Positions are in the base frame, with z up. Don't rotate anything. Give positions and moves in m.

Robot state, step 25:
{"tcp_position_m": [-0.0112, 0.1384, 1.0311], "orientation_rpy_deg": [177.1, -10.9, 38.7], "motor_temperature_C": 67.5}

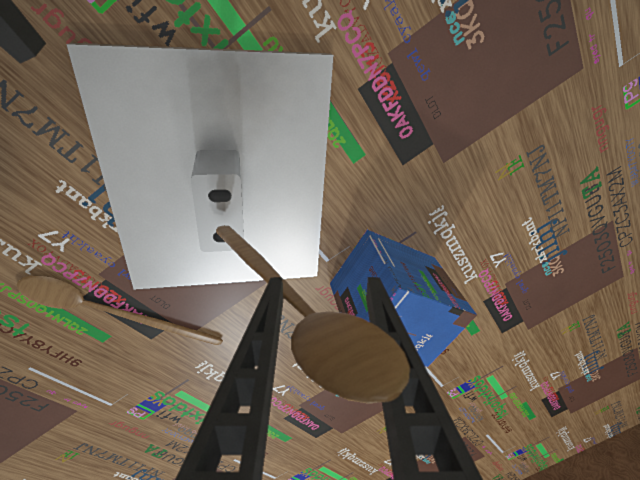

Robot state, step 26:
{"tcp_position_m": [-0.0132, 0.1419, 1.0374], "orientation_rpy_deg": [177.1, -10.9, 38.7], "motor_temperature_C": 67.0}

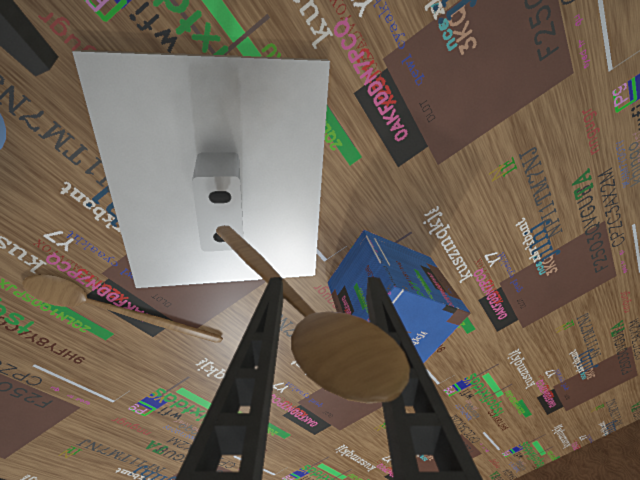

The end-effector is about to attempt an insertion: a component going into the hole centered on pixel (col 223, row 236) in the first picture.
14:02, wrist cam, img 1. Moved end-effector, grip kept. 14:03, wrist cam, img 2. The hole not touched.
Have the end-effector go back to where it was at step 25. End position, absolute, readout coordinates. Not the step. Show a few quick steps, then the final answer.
Now at [-0.0132, 0.1419, 1.0374]
Move by [0.0020, -0.0035, -0.0063]
x: -0.0132 + 0.0020 = -0.0112
y: 0.1419 - 0.0035 = 0.1384
z: 1.0374 - 0.0063 = 1.0311
=> [-0.0112, 0.1384, 1.0311]
